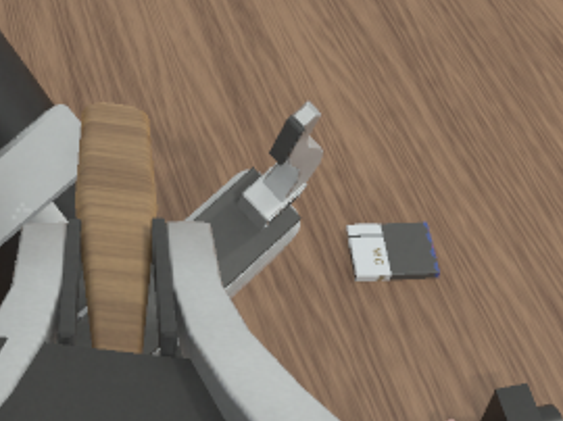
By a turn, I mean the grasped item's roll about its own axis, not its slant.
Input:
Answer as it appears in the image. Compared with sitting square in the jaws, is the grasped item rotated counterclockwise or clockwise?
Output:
clockwise

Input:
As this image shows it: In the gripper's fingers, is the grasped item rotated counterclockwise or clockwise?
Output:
clockwise

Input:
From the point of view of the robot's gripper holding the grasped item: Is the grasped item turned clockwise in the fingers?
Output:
yes

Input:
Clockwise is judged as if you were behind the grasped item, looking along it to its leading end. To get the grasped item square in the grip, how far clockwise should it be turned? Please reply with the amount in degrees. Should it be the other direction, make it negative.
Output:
-8
